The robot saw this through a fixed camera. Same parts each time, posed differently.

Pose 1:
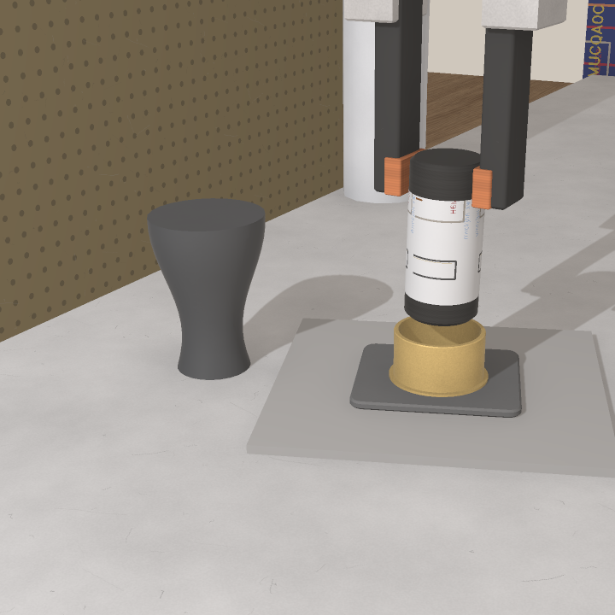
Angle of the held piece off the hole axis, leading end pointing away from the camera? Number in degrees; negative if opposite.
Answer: 2
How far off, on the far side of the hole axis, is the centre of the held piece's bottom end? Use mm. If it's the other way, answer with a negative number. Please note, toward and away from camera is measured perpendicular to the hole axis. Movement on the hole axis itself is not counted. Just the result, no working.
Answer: 3.8
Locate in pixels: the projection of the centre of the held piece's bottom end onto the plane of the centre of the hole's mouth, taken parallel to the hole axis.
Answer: (440, 326)
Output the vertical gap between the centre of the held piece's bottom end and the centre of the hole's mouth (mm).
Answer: 6.3

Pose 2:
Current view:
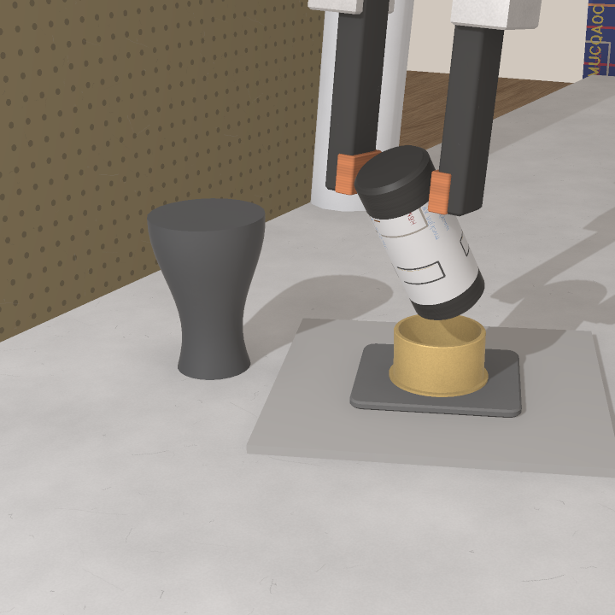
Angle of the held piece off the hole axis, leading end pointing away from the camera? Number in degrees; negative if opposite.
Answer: 18
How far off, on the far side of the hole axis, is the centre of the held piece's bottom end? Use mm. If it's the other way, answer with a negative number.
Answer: -0.8
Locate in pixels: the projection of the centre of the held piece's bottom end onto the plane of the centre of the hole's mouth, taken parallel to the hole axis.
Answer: (449, 330)
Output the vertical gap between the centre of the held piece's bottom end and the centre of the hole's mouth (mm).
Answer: 15.5
